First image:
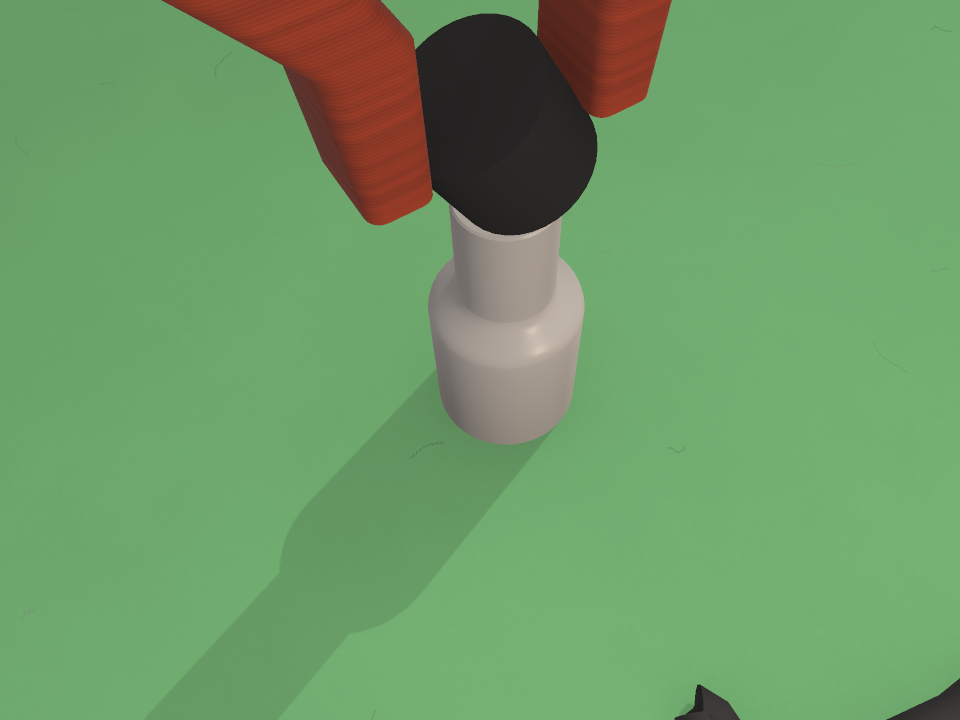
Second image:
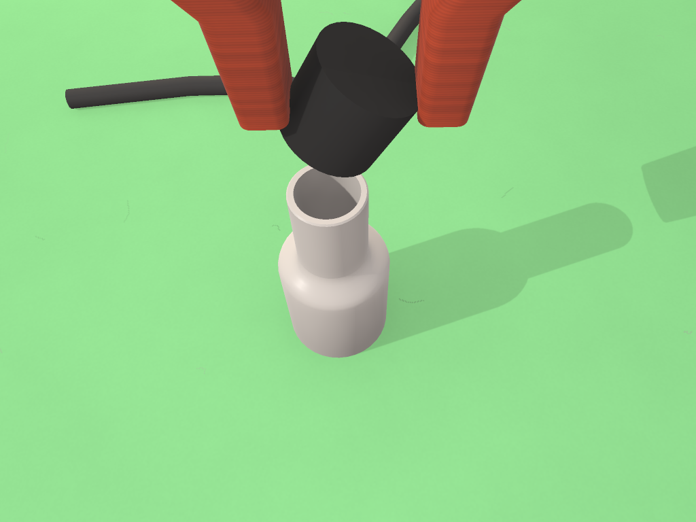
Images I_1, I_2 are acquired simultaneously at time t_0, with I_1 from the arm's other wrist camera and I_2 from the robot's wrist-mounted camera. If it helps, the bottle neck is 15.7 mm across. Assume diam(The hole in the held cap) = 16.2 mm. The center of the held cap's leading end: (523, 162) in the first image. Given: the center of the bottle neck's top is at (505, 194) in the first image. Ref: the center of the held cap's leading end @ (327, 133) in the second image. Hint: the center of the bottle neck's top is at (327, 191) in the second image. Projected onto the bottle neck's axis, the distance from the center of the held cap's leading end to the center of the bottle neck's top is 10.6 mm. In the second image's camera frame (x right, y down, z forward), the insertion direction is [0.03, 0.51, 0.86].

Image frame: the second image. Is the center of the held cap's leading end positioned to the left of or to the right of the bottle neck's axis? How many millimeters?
Right, 1.0 mm
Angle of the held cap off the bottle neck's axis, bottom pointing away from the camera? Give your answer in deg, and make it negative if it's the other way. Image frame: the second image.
3
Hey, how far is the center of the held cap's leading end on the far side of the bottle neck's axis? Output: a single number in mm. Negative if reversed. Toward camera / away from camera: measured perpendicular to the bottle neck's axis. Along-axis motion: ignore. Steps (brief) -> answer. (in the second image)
The second image: bottom at (327, 133), bottle neck at (327, 191)
The first image: bottom at (523, 162), bottle neck at (505, 194)
Let g be the gap along the axis, d the offset away from the second image's camera, and s the offset to the right in the second image
s ≈ 1.0 mm
In the second image it looks 10.2 mm out along the axis: 0.62 g + 0.79 d - 0.01 s = 10.2
In the first image it looks 3.9 mm out along the axis: 0.67 g - 0.58 d - 0.45 s = 3.9
Solving: g = 10.5 mm, d = 4.7 mm
So: 4.7
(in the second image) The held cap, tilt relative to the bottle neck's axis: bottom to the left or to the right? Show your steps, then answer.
Bottom at (327, 133)
10 mm back along its center line: (354, 94)
If it were straight, that would be at (324, 89)
The difference has a component of 29.6 px to the right
At about 6.14 px/mm, that's 29.6 / 6.14 = 4.8 mm
Its back end leans asin(4.8 / 10) = 29° that way, so its bottom points to the left
So: Left
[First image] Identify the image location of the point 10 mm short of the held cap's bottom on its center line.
(488, 123)
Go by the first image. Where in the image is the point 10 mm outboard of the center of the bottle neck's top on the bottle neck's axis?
(505, 140)
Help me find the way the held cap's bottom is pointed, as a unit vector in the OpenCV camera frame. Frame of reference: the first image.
[0.44, 0.23, 0.87]
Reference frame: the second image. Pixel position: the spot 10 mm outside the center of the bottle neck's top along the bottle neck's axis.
(323, 155)
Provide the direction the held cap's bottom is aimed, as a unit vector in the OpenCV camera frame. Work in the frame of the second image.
[-0.46, 0.45, 0.76]
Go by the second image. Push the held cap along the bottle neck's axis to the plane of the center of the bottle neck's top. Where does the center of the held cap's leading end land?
(330, 171)
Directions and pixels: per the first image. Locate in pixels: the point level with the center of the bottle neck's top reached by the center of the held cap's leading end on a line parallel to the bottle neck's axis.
(521, 219)
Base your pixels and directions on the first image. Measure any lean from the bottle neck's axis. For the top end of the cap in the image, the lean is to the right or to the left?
left
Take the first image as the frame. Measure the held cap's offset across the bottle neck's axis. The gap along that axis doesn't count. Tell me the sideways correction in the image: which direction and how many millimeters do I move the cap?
Left, 2.2 mm
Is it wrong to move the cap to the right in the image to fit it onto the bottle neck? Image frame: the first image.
Yes
